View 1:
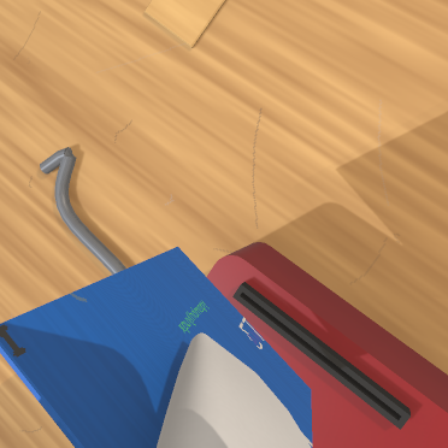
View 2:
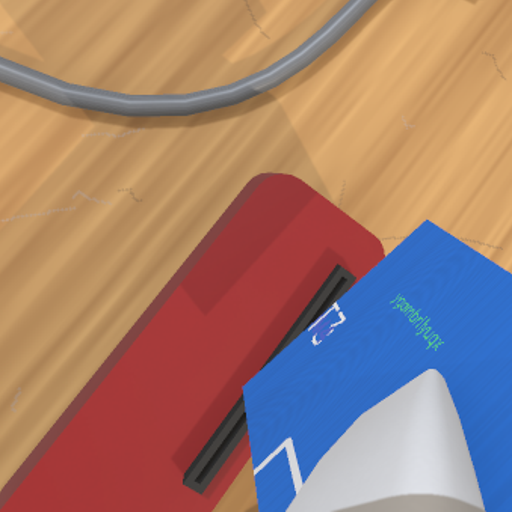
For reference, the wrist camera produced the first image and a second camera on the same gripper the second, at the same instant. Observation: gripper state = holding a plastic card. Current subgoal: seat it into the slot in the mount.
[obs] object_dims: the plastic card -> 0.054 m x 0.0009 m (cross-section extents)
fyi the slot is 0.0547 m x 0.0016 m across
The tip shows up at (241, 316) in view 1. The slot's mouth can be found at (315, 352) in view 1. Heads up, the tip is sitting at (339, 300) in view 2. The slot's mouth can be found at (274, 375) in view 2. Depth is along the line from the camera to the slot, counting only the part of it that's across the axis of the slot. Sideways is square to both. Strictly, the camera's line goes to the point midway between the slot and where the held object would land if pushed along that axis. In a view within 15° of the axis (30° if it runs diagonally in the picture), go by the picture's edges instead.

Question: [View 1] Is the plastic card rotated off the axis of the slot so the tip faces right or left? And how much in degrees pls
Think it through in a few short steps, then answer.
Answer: Tip at (241, 316)
20 mm back along its center line: (230, 337)
If it were straight, that would be at (218, 337)
The difference has a component of 11.6 px right
At about 3.88 px/mm, that's 11.6 / 3.88 = 3.0 mm
Its back end leans asin(3.0 / 20) = 9° that way, so its tip points left
Answer: 9 degrees left
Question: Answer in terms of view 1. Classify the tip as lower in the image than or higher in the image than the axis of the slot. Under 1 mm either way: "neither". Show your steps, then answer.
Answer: Tip at (241, 316), slot at (315, 352)
Gap along the axis ≈ 11.0 mm
Pushed straight in, it lands at (251, 306)
Its miss has a component of 39.1 px up in the image
Scale that way ≈ 3.38 px/mm
Offset = 39.1 / 3.38 = 11.6 mm
Answer: higher
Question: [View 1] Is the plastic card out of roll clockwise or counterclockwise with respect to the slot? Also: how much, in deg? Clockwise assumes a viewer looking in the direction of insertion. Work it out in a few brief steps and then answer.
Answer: Across its tip, its midline runs from (180, 250) to (306, 386)
Matched to the slot, that would run from (170, 263) to (317, 372)
So it's rolled about 11° clockwise
Answer: 11 degrees clockwise
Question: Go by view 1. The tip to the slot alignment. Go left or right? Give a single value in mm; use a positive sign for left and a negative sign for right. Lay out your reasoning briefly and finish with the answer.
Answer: Tip at (241, 316), slot at (315, 352)
Gap along the axis ≈ 11.0 mm
Pushed straight in, it lands at (251, 306)
Its miss has a component of 64.6 px left
Scale that way ≈ 3.31 px/mm
Offset = 64.6 / 3.31 = 19.5 mm
Answer: -19.5
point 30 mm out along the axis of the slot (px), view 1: (298, 395)
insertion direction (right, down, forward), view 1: [0.34, 0.05, 0.94]
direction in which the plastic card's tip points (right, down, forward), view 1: [0.20, 0.07, 0.98]
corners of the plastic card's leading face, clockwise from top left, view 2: (247, 381), (422, 222), (424, 225), (250, 384)
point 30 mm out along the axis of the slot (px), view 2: (292, 428)
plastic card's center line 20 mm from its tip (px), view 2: (361, 338)
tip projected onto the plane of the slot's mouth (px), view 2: (329, 291)
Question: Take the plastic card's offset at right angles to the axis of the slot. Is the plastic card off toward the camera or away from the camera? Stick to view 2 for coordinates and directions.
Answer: toward the camera
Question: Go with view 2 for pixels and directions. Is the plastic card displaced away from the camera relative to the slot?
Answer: No
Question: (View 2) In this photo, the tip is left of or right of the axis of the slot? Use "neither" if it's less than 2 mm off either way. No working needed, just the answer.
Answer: right
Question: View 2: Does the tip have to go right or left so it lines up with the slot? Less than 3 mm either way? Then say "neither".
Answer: left
